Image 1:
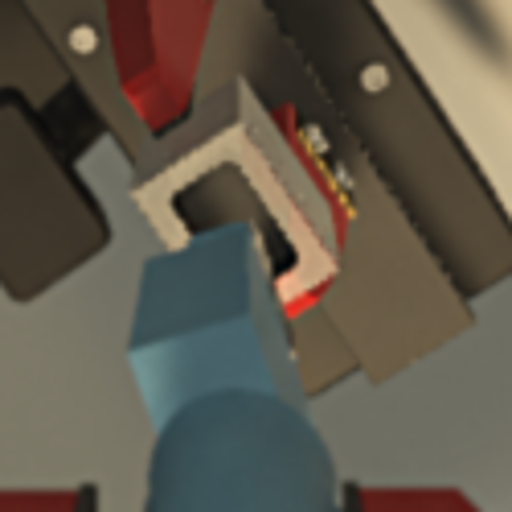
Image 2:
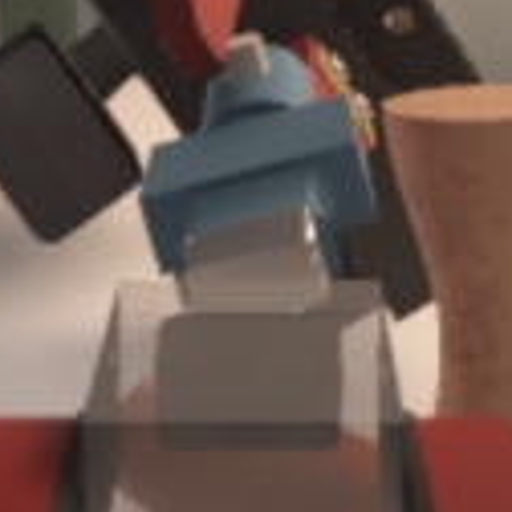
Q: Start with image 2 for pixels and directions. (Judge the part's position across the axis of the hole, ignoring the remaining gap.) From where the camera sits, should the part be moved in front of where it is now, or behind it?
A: in front
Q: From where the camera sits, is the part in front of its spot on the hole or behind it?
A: behind
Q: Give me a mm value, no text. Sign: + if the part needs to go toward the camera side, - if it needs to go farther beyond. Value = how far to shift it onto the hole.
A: 0.8
